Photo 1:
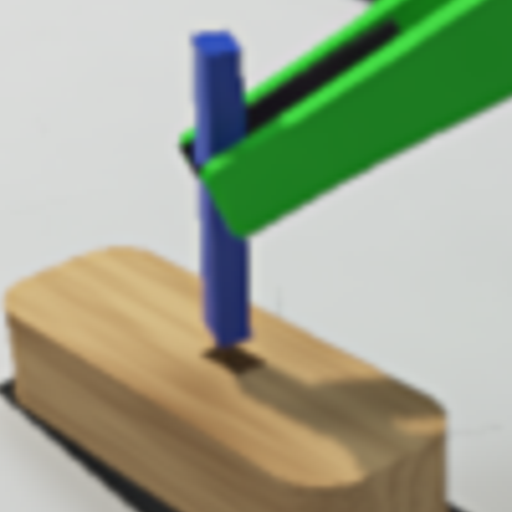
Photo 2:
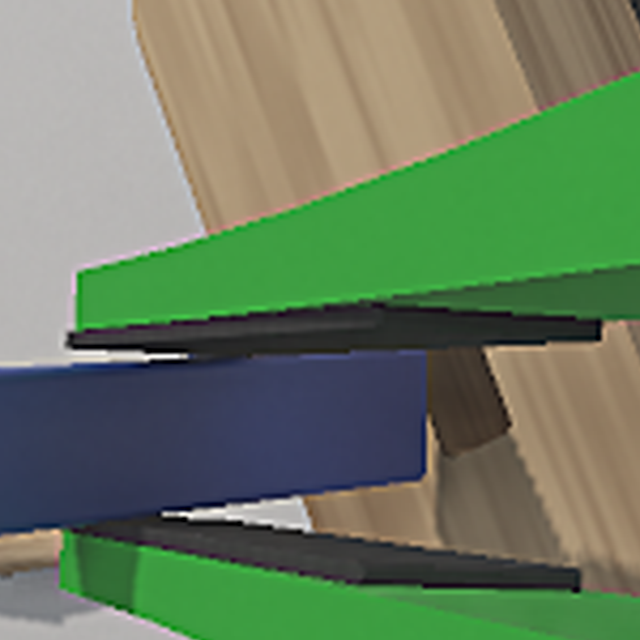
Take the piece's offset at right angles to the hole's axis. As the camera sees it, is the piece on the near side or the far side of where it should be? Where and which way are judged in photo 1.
the near side

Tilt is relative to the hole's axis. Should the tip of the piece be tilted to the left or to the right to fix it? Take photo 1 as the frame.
The tip should be tilted to the right.

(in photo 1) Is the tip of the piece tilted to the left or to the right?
The tip is tilted to the left.

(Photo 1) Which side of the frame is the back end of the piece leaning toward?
Right

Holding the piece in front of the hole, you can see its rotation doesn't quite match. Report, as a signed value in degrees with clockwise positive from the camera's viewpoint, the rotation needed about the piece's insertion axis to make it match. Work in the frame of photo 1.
-25 degrees

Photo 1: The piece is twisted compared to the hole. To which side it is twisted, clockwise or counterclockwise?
Clockwise

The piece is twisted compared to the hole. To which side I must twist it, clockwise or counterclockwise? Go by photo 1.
Counterclockwise
